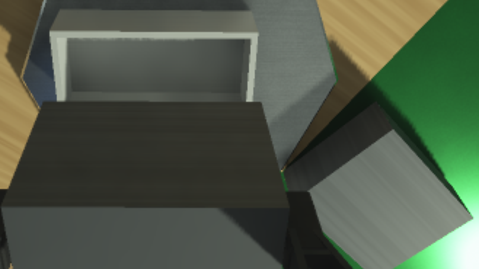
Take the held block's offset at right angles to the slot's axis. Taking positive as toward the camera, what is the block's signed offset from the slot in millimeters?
+1.8 mm
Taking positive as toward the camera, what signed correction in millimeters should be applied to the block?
-1.8 mm
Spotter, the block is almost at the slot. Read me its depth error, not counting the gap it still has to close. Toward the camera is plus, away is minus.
+1.8 mm
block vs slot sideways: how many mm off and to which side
0.8 mm, right
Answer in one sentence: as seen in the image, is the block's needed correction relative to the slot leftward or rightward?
Its needed correction is leftward.
